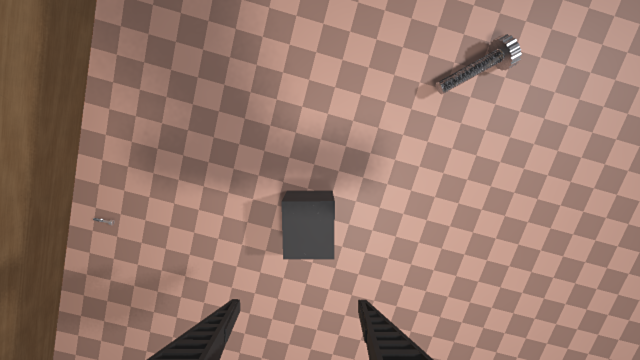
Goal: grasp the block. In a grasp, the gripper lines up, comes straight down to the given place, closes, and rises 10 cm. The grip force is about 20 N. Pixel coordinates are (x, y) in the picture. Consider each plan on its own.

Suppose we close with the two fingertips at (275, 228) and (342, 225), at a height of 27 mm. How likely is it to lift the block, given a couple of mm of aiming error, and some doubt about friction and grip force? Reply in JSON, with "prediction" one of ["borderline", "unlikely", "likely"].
{"prediction": "likely"}

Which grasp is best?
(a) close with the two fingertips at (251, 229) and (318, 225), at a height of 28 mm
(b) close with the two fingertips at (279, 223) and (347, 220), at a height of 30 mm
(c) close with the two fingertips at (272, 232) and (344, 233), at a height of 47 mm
(b)

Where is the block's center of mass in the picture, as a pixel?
(309, 222)

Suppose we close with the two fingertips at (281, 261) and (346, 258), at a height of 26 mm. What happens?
The fingers miss it, and close on air.

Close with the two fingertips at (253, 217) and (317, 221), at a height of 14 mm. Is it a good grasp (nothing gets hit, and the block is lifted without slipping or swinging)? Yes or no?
No
